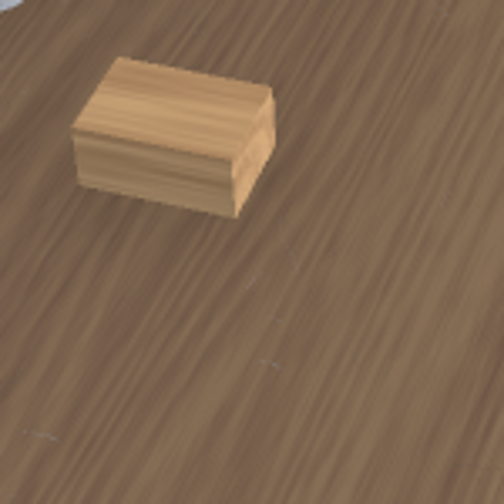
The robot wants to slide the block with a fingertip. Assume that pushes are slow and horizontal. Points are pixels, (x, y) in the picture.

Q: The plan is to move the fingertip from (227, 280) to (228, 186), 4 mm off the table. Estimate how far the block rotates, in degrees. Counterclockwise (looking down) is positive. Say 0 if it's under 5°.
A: 23
